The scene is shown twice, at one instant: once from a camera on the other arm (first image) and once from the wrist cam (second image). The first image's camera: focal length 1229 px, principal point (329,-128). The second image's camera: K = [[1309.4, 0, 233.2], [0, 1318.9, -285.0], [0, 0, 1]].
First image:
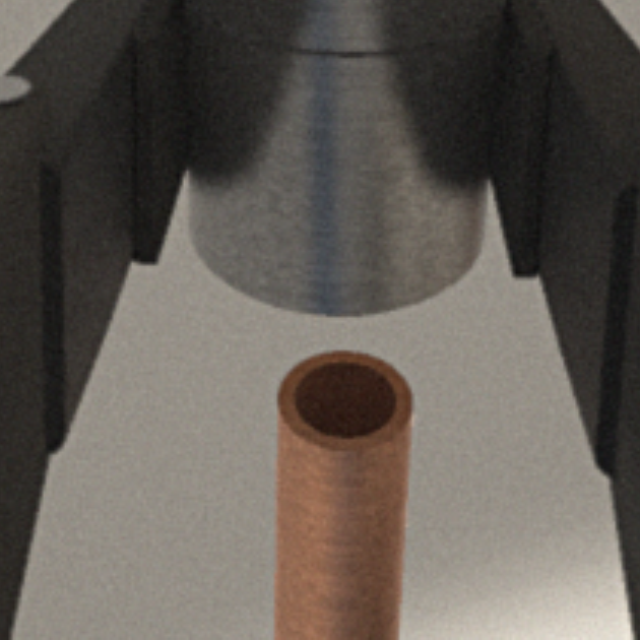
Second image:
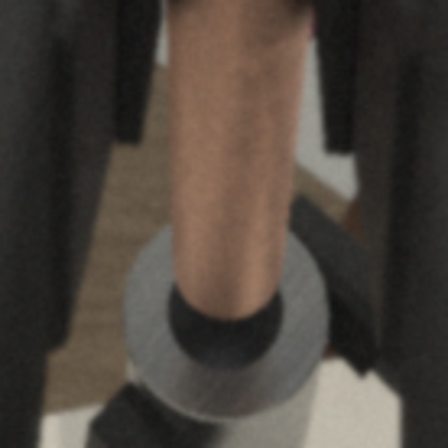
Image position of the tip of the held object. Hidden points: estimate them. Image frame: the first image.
(345,398)

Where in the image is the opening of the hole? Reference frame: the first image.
(336,219)

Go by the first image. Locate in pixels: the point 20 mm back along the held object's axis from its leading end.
(340,539)

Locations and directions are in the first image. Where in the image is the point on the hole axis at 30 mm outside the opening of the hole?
(329,447)

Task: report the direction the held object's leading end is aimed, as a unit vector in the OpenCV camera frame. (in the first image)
[0.02, -0.94, -0.34]

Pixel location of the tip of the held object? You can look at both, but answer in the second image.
(227,261)

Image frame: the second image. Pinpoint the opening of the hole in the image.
(225,308)

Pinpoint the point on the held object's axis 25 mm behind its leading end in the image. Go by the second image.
(231,176)

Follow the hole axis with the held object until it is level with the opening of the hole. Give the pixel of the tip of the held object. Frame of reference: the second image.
(224,323)

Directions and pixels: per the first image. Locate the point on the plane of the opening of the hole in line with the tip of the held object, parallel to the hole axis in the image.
(351,227)

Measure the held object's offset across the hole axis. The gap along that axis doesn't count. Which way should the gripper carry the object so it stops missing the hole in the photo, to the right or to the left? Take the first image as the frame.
It should carry it to the left.

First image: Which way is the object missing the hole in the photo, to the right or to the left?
It's missing it to the right.

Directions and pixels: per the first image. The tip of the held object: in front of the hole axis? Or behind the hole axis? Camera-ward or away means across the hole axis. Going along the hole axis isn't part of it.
in front

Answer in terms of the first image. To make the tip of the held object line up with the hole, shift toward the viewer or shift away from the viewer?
away

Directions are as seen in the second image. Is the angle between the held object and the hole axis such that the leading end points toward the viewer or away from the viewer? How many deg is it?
0 deg

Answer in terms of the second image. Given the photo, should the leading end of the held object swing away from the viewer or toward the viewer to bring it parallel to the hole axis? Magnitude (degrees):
0 deg
